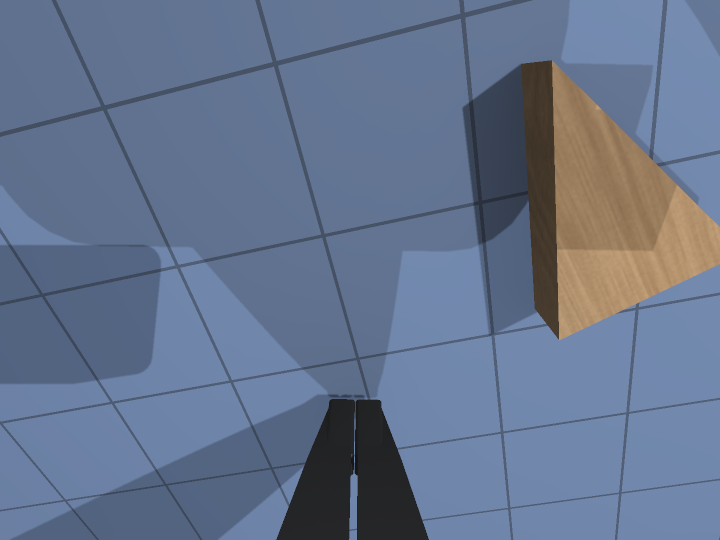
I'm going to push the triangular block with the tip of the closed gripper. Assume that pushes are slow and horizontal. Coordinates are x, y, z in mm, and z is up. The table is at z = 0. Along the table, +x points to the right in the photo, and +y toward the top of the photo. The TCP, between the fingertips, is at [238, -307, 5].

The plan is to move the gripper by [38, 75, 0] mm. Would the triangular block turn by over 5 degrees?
Yes.

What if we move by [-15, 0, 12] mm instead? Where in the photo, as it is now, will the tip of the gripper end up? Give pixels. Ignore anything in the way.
[289, 445]
